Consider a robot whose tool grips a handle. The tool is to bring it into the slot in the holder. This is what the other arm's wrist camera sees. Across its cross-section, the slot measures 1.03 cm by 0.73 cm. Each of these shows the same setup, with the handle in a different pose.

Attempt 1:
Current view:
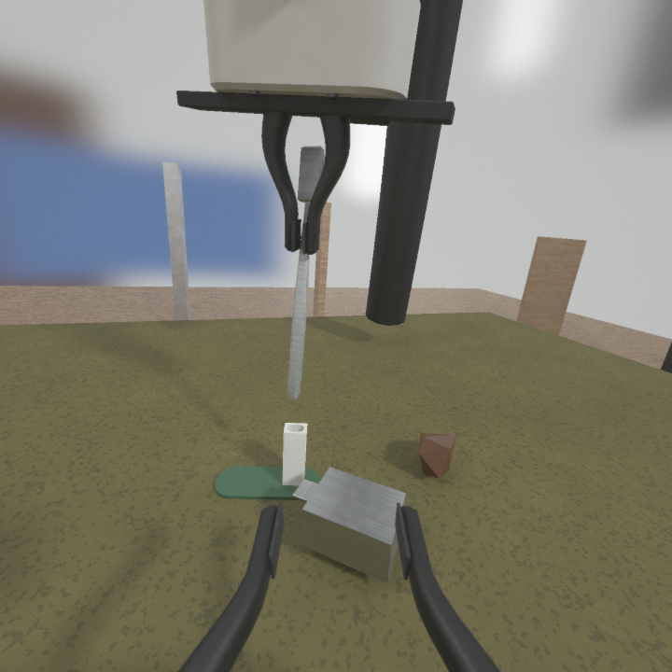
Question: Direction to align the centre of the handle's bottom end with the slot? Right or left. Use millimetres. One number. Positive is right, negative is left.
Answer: 2.2

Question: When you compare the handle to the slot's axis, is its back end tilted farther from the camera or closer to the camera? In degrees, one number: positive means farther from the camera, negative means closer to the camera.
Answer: 5
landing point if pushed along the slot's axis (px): (292, 428)
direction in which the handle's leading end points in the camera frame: [-0.10, 0.97, 0.22]

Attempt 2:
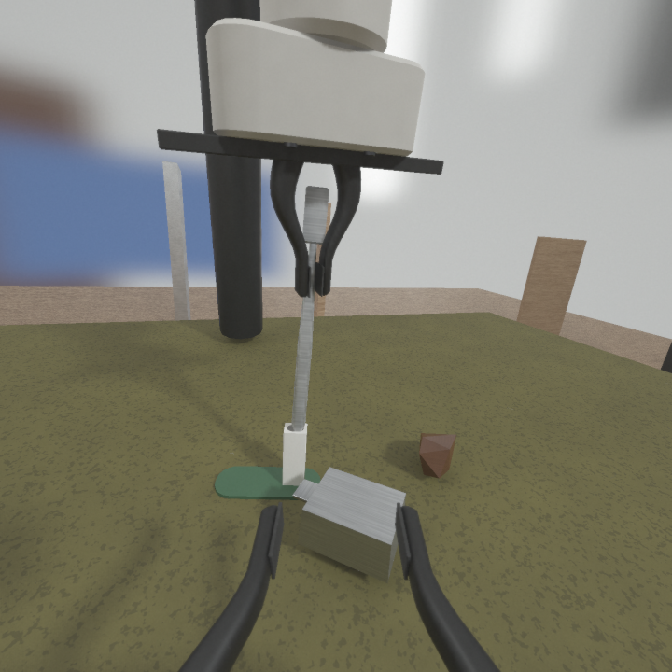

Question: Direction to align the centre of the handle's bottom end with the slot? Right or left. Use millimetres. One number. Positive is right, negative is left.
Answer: -1.3

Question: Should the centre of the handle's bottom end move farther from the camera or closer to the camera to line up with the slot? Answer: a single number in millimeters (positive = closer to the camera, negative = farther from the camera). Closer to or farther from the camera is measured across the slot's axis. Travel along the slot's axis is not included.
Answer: -2.4

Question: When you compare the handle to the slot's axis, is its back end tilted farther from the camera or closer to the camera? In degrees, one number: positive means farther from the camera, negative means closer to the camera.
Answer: 0
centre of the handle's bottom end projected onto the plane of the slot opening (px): (297, 430)
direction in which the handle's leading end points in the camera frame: [-0.11, 0.95, 0.31]

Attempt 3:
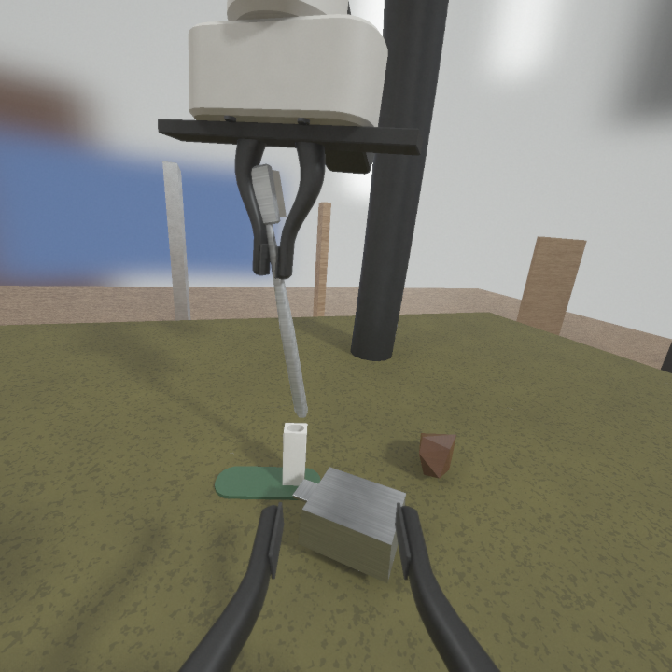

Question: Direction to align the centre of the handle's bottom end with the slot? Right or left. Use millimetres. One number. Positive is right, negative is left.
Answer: -3.6

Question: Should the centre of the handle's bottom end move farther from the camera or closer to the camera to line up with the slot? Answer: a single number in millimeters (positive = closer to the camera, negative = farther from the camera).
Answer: -2.1
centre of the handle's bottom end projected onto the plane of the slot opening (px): (301, 430)
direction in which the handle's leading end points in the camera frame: [0.12, 0.94, 0.32]

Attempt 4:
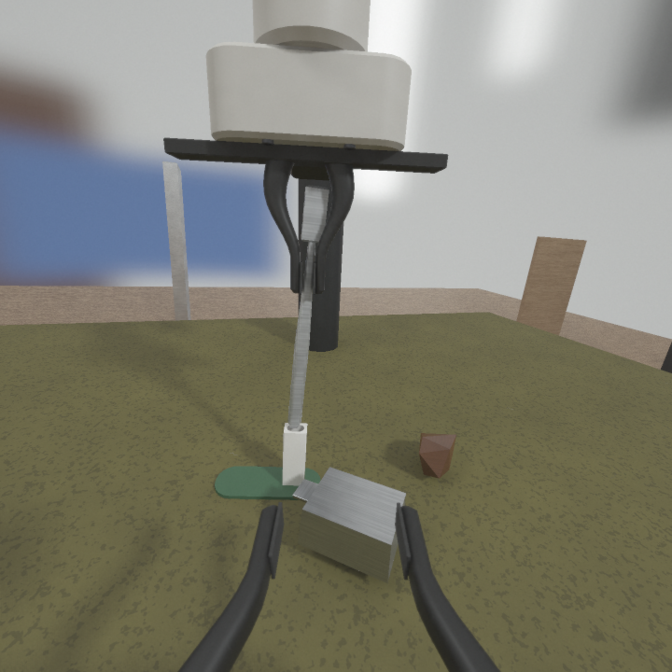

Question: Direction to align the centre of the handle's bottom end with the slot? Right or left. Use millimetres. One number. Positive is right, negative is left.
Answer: 1.1
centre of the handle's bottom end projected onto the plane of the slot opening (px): (293, 428)
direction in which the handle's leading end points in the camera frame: [-0.12, 0.94, 0.31]

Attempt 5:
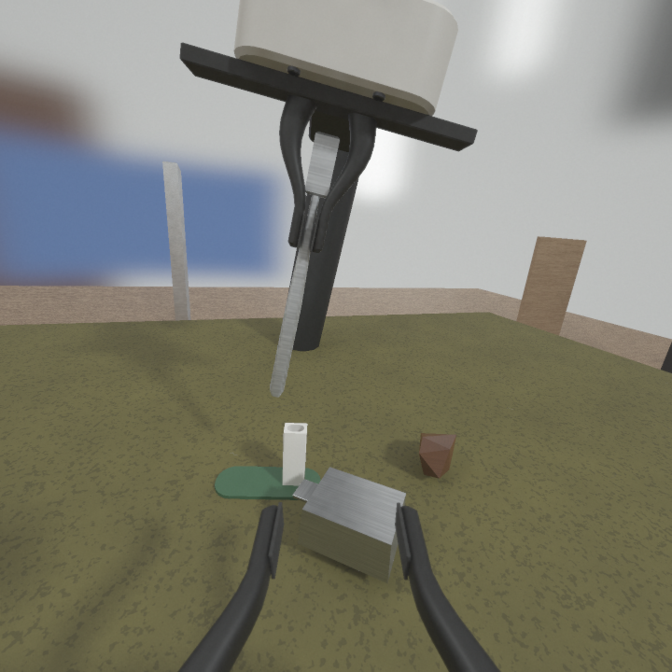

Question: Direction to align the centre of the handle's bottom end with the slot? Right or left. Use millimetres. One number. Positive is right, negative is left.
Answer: 12.3

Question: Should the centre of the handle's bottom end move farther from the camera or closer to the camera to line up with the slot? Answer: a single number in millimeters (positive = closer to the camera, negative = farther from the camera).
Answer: -2.7
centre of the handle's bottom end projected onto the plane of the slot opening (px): (274, 430)
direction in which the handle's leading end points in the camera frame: [-0.23, 0.93, 0.30]

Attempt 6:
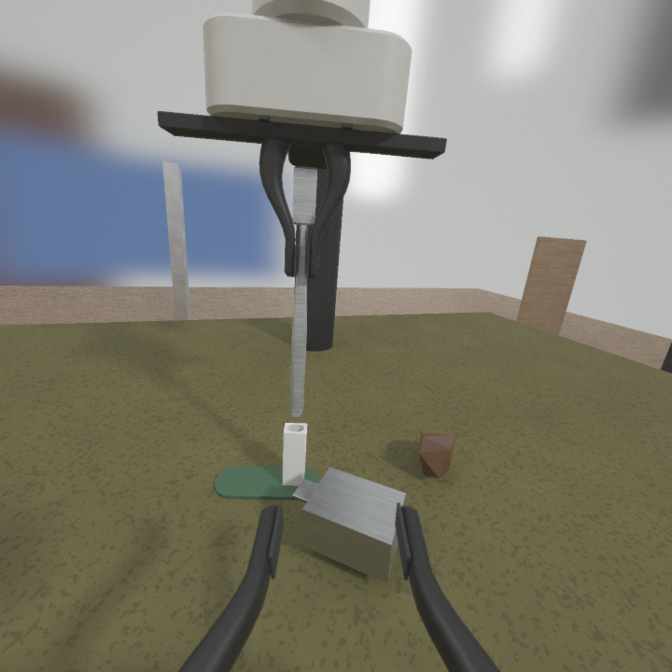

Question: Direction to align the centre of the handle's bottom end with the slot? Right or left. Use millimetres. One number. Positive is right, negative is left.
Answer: 0.0

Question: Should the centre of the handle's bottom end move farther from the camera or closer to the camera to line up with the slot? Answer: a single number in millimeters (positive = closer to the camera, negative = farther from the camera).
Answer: 0.0

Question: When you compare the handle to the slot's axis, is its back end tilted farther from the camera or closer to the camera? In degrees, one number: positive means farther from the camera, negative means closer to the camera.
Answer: 0
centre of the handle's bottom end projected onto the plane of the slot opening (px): (295, 428)
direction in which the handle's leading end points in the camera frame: [-0.07, 0.95, 0.31]
